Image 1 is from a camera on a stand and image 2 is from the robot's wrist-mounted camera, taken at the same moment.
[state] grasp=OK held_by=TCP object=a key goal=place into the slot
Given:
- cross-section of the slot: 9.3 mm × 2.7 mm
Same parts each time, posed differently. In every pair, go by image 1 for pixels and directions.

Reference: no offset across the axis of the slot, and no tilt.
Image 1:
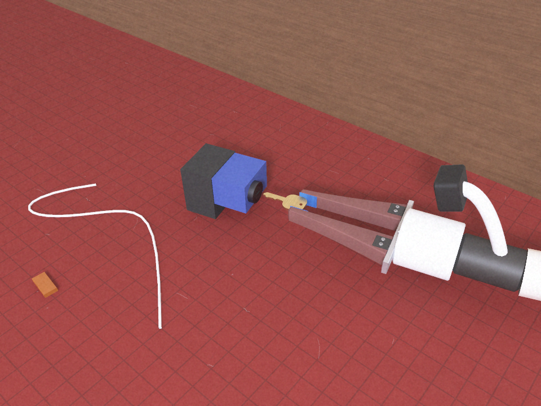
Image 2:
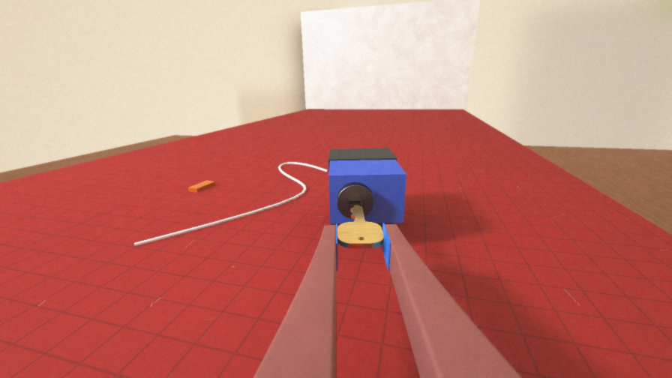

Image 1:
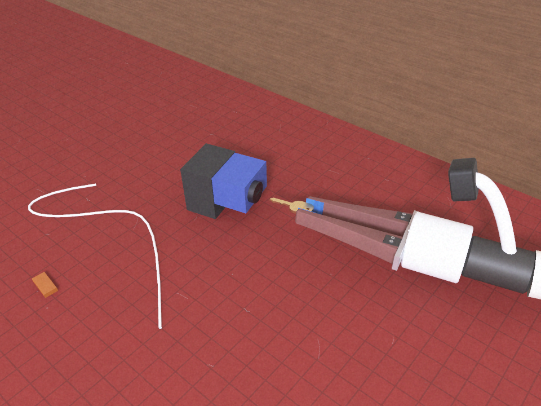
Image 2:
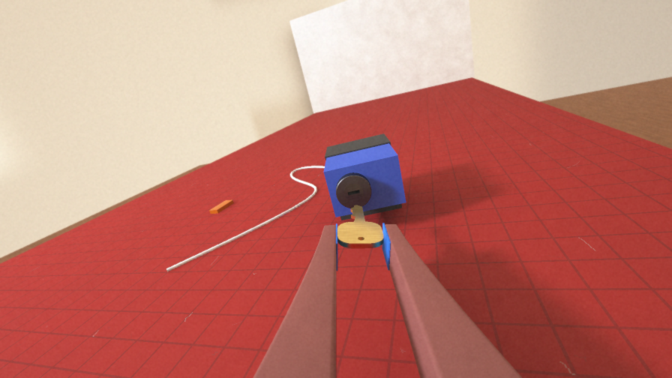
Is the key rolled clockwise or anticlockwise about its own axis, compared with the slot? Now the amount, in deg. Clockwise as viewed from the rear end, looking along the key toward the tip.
13 degrees clockwise
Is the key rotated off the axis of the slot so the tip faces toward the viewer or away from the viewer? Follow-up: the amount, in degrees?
1 degree toward
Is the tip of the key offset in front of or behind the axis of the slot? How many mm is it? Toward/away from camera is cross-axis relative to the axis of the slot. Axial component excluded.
3.2 mm behind
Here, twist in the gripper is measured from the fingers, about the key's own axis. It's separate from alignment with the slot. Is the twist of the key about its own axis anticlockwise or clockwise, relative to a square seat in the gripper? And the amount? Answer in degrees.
0 degrees
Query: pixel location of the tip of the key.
[270, 199]
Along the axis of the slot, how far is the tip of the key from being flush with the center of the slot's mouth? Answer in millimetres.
16.5 mm
